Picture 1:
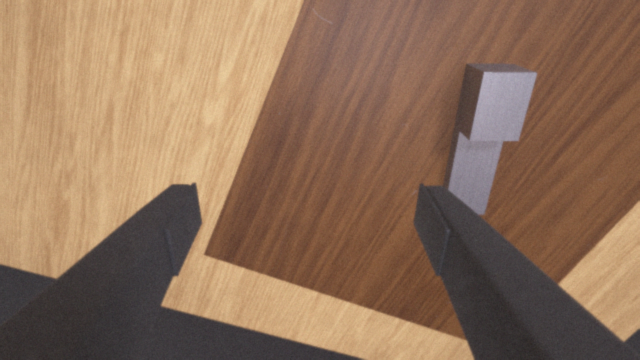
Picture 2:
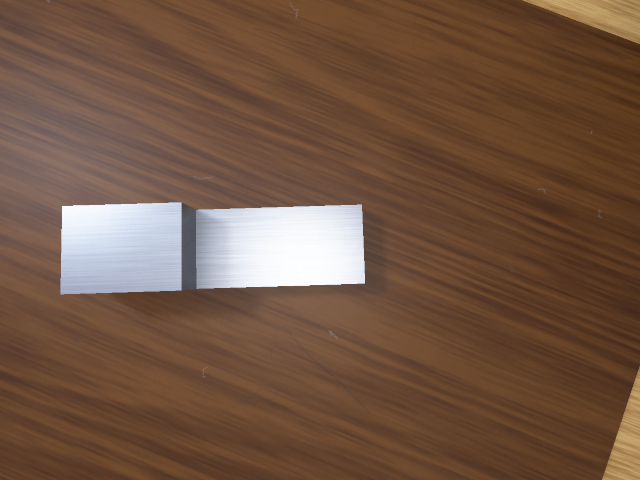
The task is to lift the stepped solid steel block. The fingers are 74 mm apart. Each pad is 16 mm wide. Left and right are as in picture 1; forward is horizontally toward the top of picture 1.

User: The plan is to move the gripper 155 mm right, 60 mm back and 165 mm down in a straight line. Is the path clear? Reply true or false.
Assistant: true
